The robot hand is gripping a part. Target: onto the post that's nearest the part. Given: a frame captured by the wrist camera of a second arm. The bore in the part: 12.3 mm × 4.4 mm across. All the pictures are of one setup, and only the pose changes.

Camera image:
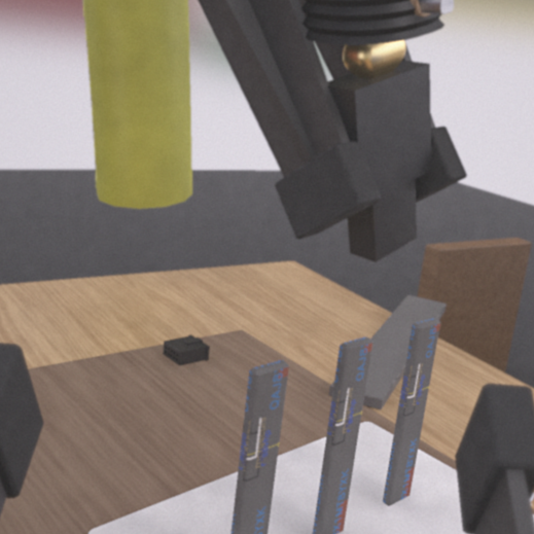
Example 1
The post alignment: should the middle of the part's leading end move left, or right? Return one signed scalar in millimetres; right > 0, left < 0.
-3
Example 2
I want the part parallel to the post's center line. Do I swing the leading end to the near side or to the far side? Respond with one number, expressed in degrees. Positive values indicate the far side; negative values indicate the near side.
-13
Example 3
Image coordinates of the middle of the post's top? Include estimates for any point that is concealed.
(356, 340)

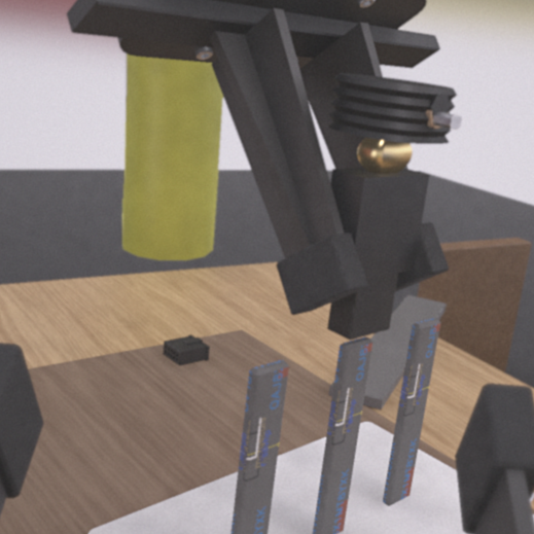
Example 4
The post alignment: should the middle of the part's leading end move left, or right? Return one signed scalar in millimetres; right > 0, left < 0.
0
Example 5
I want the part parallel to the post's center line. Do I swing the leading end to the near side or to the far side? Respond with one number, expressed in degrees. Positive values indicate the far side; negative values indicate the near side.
0
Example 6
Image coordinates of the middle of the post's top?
(356, 340)

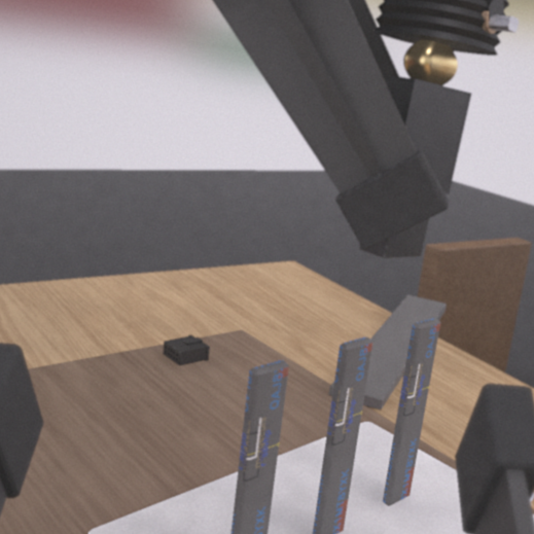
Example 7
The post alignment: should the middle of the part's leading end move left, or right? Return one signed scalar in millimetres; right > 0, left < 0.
-5
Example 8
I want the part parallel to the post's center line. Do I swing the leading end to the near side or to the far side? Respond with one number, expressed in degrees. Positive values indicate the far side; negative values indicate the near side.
+4
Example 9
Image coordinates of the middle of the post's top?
(356, 340)
